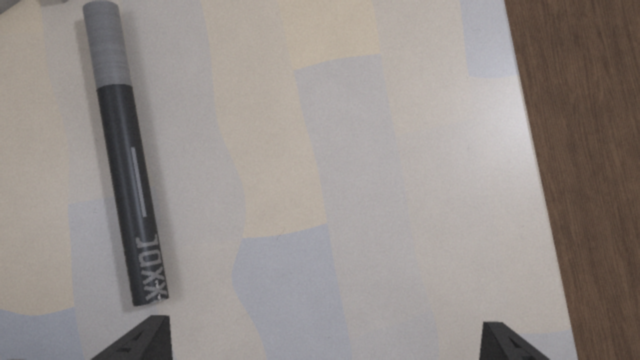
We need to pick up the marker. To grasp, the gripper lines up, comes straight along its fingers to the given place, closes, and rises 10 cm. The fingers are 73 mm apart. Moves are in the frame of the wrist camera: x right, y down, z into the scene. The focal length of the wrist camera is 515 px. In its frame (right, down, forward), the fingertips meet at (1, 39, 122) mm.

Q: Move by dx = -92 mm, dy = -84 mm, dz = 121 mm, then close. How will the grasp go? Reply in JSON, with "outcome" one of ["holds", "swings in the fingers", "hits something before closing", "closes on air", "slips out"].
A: {"outcome": "holds"}

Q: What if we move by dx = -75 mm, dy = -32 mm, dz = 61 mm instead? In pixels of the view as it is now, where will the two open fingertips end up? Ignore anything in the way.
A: (11, 197) and (215, 200)

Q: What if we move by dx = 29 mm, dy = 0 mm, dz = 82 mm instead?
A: (305, 276) and (490, 280)

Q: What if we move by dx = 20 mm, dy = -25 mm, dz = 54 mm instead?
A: (275, 218) and (489, 221)

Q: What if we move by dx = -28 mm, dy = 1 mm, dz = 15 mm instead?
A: (82, 326) and (355, 331)
